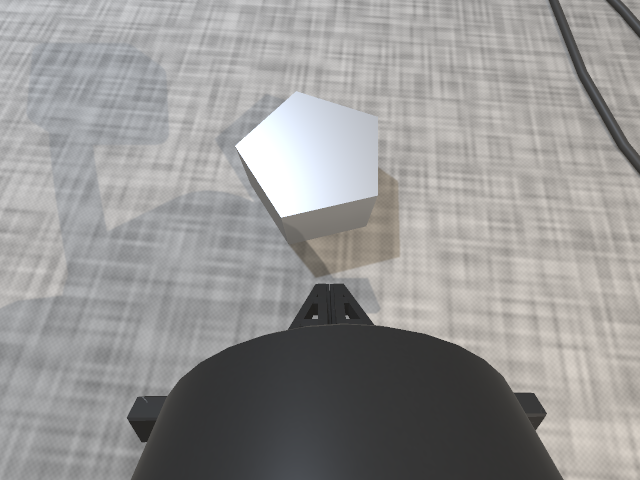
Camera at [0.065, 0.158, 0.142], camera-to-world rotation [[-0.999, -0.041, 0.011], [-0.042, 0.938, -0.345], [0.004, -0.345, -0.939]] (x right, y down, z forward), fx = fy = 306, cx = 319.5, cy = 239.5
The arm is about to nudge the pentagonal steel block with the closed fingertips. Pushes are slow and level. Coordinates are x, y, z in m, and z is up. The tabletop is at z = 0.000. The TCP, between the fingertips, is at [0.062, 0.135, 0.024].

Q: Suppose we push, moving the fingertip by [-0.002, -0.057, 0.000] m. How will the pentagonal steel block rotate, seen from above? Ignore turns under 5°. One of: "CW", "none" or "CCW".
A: CCW
